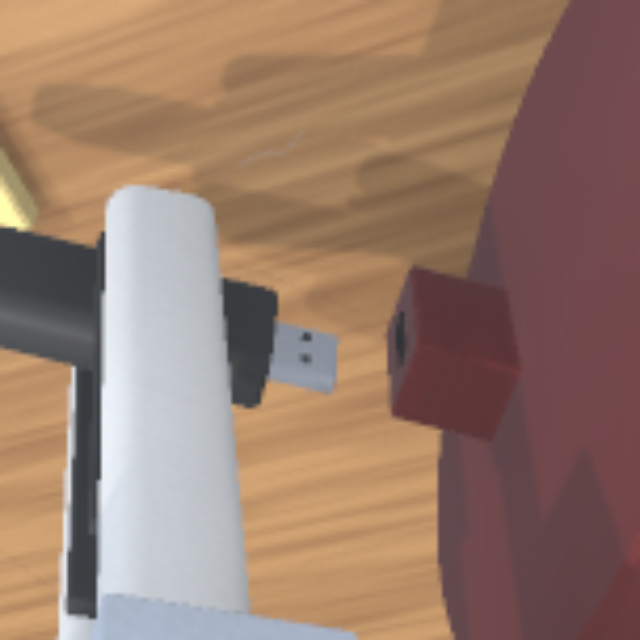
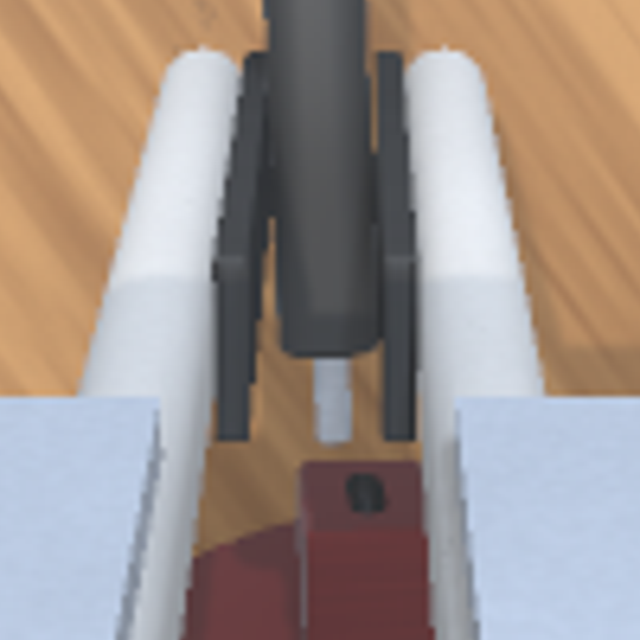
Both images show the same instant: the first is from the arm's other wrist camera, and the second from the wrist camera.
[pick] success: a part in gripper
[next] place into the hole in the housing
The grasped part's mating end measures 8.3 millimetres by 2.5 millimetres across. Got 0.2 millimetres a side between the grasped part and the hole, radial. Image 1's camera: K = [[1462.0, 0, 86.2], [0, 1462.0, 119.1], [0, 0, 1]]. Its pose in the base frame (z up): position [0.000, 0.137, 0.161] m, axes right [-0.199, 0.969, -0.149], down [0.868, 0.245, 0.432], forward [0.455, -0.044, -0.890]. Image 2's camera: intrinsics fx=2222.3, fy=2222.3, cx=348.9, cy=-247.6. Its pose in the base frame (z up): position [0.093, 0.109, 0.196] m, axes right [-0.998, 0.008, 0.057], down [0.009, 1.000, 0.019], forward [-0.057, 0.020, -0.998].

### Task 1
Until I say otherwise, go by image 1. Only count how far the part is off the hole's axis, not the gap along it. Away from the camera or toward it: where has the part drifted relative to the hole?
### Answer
Toward it

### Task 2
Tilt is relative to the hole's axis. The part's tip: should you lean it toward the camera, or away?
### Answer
away

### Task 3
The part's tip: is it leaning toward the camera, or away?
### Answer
toward

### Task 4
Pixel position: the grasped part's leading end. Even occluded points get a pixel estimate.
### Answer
(335, 364)

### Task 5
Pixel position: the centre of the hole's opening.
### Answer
(400, 338)

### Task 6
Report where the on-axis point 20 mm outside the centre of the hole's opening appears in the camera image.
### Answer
(215, 291)

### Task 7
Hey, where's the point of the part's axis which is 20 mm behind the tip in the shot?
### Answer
(146, 319)

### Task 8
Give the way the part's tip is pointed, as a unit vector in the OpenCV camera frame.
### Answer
[0.97, 0.22, -0.07]

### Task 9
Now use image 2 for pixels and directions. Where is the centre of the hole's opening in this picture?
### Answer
(365, 493)

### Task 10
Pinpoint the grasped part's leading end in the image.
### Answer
(334, 427)

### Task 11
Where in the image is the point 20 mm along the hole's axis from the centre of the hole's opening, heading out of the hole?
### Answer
(363, 229)

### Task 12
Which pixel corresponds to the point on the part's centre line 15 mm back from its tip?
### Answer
(325, 224)

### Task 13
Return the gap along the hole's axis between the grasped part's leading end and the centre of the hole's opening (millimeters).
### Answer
6.4

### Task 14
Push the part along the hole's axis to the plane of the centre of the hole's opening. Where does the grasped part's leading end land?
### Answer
(335, 513)

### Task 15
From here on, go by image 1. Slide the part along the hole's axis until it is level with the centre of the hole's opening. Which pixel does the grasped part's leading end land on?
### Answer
(395, 380)
